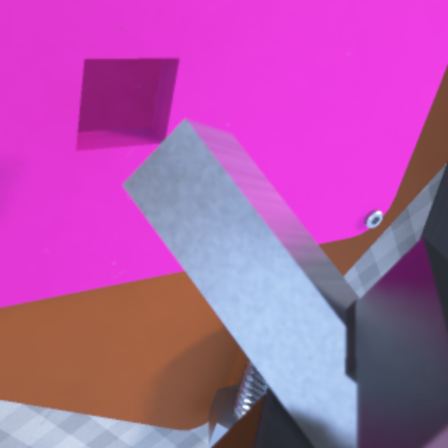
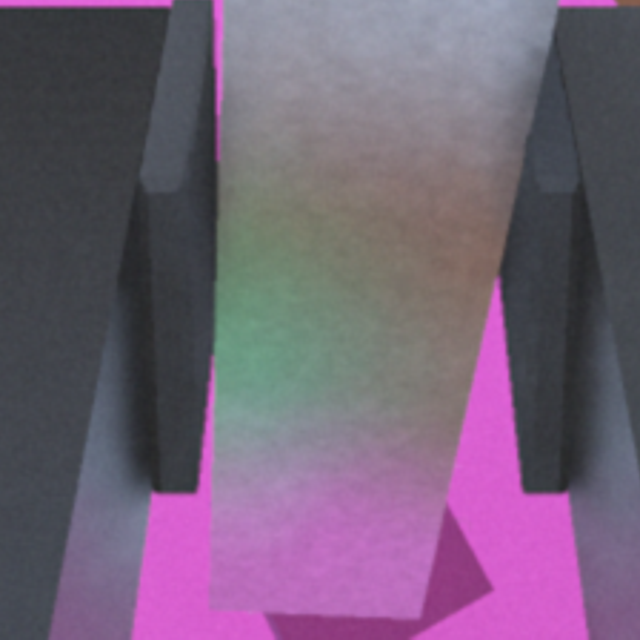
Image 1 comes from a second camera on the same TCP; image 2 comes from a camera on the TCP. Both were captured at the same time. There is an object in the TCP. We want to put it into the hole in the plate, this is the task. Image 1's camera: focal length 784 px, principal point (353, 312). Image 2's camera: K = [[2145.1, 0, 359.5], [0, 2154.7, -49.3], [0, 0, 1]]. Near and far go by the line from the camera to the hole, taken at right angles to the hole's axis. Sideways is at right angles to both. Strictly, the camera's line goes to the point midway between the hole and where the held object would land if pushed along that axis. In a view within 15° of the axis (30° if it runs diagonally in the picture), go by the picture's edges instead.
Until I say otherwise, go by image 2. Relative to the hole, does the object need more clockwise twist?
No.
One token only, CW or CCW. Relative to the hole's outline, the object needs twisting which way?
CCW
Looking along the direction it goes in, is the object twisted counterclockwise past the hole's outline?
No.
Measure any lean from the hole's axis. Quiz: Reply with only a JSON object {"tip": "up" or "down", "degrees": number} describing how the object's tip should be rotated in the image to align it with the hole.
{"tip": "up", "degrees": 18}
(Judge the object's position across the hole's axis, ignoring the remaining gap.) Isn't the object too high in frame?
Yes
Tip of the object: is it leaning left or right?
Left.
